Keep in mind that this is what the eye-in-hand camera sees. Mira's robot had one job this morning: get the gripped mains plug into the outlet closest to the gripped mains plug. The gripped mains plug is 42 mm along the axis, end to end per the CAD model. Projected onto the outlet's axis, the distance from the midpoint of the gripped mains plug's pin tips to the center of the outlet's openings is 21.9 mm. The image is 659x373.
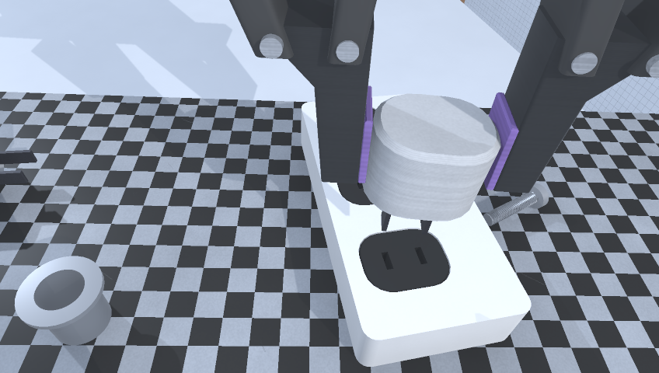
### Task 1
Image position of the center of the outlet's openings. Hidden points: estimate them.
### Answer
(404, 258)
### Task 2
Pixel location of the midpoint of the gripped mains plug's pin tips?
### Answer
(403, 225)
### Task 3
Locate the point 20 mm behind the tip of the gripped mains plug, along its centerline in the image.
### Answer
(417, 182)
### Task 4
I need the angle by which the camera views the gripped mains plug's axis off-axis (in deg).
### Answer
40
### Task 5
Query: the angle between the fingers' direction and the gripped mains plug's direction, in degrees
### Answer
3
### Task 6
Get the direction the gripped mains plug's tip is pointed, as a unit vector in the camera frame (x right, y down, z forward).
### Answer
[-0.08, 0.67, 0.74]
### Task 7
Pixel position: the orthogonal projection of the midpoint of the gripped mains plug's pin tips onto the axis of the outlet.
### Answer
(416, 219)
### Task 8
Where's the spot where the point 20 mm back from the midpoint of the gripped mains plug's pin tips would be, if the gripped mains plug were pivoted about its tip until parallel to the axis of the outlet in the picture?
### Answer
(415, 182)
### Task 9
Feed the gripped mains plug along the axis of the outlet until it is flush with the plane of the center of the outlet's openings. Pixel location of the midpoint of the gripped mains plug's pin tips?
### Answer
(392, 263)
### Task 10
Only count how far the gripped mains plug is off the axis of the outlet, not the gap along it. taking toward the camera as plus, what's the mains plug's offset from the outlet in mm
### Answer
+4 mm
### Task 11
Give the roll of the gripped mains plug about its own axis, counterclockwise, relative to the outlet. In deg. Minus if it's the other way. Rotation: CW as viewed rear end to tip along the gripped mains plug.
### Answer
-15
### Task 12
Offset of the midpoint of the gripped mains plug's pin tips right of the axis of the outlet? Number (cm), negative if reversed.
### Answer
-0.3
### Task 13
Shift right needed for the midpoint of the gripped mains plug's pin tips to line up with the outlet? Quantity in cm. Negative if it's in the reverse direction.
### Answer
0.3
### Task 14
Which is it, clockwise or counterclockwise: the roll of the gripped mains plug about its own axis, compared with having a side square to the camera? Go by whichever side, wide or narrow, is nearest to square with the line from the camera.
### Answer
counterclockwise
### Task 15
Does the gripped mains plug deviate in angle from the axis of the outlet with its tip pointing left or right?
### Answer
left
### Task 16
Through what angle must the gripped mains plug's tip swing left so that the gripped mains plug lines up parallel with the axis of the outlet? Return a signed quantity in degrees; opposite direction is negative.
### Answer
-2
